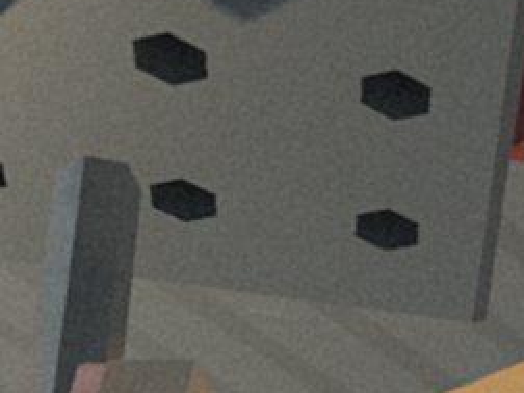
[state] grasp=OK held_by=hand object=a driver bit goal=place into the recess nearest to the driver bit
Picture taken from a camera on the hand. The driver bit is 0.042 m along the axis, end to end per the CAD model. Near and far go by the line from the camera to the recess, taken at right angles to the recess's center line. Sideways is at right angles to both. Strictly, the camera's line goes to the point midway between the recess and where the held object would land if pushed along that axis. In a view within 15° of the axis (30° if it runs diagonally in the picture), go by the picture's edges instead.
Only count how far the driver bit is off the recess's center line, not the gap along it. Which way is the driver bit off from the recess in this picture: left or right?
left
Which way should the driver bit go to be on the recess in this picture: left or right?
right
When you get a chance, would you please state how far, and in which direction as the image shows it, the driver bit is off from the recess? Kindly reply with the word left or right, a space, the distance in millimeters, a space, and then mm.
left 2.6 mm
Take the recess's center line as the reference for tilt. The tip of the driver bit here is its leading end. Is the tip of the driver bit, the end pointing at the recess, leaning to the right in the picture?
No
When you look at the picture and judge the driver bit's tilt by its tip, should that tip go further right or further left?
The tip should go further right.
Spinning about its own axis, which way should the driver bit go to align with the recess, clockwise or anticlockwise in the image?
It should go clockwise.
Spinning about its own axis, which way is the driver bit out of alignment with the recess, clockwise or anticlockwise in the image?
It's out anticlockwise.
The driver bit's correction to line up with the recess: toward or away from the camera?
Toward
